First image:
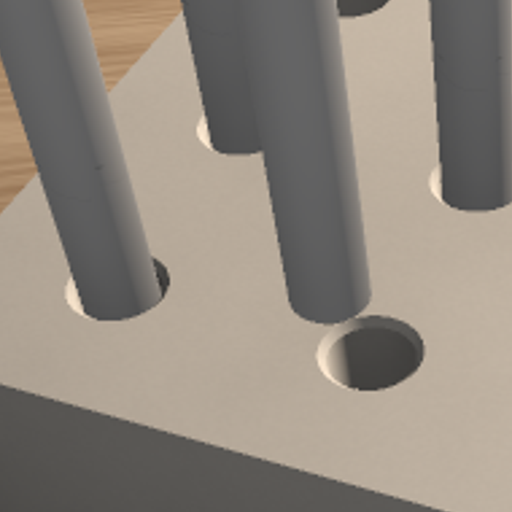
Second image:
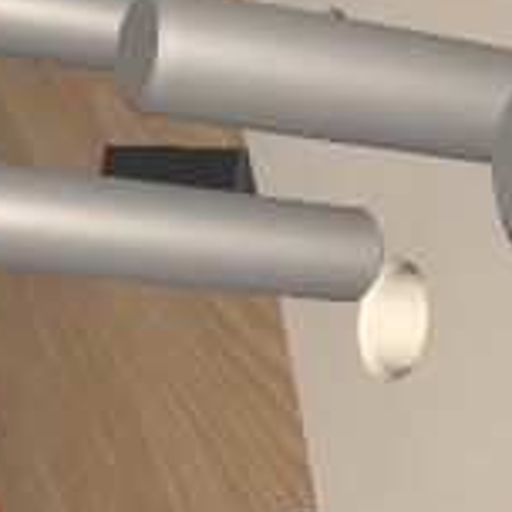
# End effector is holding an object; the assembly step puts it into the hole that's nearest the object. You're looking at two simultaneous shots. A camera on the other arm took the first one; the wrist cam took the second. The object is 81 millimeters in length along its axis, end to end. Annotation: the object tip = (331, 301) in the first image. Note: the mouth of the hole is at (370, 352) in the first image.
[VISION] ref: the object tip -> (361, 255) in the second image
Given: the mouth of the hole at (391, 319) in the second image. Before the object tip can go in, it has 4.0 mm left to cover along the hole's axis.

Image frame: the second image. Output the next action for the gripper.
Shift the object 6.2 mm toward the bottom of the picture and 1.2 mm nearer to the camera. Then guide it straight in.
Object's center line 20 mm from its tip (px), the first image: (309, 157)
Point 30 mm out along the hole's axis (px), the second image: (138, 297)
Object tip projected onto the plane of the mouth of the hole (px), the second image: (392, 259)
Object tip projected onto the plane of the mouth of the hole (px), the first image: (334, 327)
